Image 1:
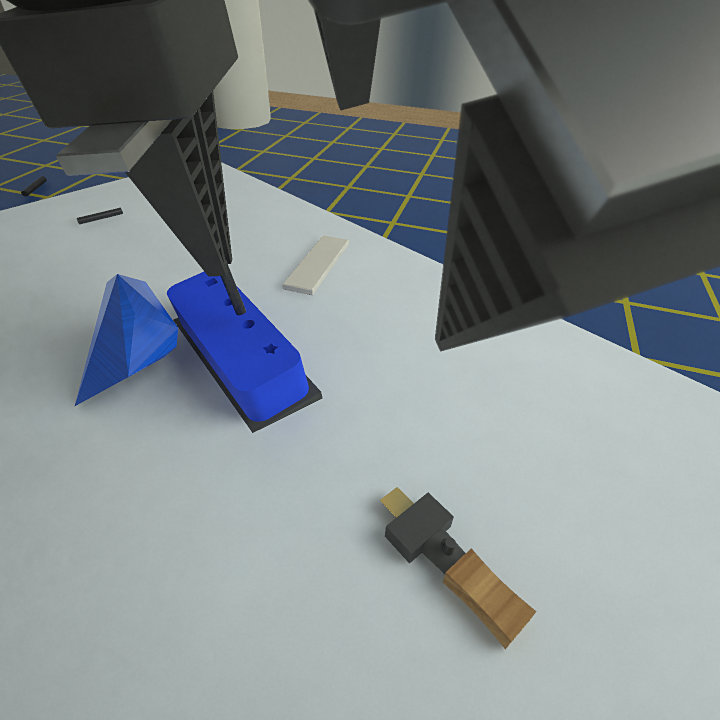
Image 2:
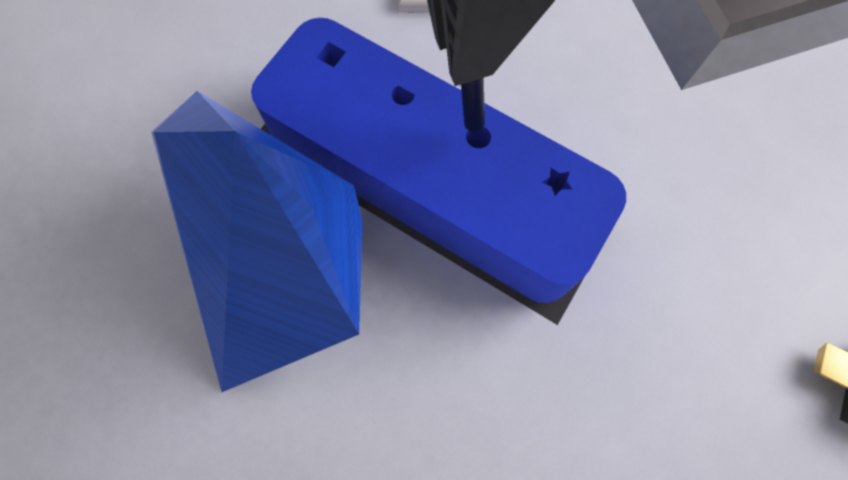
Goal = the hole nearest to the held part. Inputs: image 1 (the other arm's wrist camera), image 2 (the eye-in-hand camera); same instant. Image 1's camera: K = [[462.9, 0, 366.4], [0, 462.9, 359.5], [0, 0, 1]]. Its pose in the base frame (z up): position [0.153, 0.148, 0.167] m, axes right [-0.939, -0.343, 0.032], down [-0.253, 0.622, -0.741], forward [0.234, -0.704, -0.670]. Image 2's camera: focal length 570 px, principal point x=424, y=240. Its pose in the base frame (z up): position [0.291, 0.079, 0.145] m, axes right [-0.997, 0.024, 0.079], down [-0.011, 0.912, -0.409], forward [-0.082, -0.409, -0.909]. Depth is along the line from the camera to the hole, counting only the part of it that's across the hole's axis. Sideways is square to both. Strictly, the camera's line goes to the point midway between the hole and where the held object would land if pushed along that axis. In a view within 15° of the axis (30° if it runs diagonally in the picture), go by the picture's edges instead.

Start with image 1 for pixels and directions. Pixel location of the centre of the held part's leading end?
x=241, y=312
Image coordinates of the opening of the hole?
x=248, y=324
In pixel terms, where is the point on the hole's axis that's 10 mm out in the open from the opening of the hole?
x=242, y=308
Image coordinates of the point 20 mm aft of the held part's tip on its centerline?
x=226, y=276
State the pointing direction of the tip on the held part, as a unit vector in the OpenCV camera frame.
[0.16, 0.76, 0.63]
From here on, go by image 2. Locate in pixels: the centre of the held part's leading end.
x=474, y=122
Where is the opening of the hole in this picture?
x=478, y=137
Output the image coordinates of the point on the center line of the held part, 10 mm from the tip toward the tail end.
x=473, y=97
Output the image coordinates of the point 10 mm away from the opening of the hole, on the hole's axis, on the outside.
x=482, y=117
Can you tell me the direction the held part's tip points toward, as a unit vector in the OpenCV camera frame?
[0.11, 0.38, 0.92]
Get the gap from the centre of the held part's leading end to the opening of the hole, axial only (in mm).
7.4 mm
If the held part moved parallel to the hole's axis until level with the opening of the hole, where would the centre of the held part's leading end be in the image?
x=471, y=137
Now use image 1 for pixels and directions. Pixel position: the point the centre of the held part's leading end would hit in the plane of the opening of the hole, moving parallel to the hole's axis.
x=245, y=323
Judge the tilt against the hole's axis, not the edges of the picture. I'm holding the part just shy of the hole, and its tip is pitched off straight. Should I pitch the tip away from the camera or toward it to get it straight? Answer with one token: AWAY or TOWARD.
AWAY
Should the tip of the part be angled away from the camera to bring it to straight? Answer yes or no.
yes
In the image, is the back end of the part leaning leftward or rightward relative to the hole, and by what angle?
Leftward, 2°
